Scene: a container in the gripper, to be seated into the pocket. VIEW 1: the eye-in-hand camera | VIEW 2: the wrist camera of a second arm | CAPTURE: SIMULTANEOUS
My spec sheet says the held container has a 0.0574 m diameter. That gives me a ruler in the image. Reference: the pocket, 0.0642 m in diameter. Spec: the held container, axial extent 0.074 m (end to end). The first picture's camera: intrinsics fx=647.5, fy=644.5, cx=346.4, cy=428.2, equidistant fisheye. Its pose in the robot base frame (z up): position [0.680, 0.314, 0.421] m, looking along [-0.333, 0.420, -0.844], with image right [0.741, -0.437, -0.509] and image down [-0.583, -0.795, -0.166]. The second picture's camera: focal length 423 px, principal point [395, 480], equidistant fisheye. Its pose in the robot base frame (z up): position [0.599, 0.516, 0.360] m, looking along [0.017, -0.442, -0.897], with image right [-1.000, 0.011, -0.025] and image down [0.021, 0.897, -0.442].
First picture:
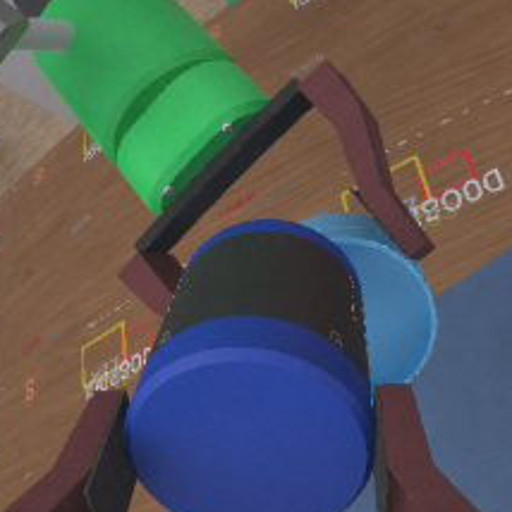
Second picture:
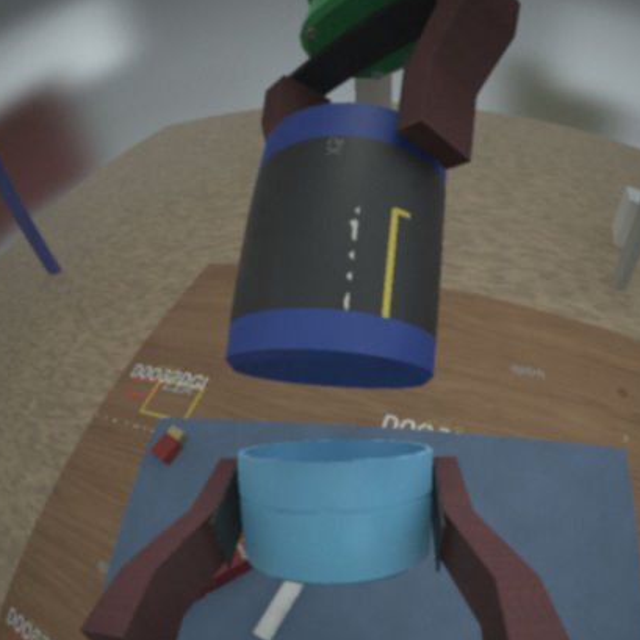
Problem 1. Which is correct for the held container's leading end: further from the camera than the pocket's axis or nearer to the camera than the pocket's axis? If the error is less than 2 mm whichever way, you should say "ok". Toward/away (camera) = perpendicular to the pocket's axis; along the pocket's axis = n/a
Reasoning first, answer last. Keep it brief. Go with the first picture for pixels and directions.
The first picture: leading end at [270, 301], pocket at [342, 328]
The second picture: leading end at [328, 376], pocket at [334, 447]
Let g be the gap along the axis, d the offset away from the first picture's camera, and s the offset to the right in the first picture
s ≈ -24.7 mm
In the first picture it looks -9.9 mm out along the axis: 0.42 g + 0.9 d + 0.12 s = -9.9
In the second picture it looks 19.7 mm out along the axis: 0.99 g + 0.06 d + 0.09 s = 19.7
Solving: g = 23.3 mm, d = -18.6 mm
Answer: nearer
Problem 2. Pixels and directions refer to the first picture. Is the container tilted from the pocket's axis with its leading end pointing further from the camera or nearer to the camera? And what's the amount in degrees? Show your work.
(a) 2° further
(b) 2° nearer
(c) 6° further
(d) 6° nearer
If it were straight, the container would be seen about 23° from end-on
It's seen about 29° from end-on
Its tail end leans 29 - 23 = 6° further from the camera, so its leading end points nearer to the camera
Answer: d
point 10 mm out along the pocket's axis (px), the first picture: [343, 340]
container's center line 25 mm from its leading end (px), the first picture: [264, 343]
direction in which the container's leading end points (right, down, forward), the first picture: [-0.02, -0.64, 0.77]
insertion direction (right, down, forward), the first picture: [-0.03, -0.55, 0.83]
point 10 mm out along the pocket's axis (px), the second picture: [334, 419]
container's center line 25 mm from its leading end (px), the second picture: [337, 291]
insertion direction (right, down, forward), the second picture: [0.00, 0.98, 0.18]
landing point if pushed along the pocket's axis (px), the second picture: [330, 459]
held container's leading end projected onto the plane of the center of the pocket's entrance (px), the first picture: [275, 276]
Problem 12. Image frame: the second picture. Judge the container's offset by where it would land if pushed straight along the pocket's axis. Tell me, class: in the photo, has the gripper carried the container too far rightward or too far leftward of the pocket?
It has carried it too far leftward.
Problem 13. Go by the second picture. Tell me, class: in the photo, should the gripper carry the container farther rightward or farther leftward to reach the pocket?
It should carry it farther rightward.
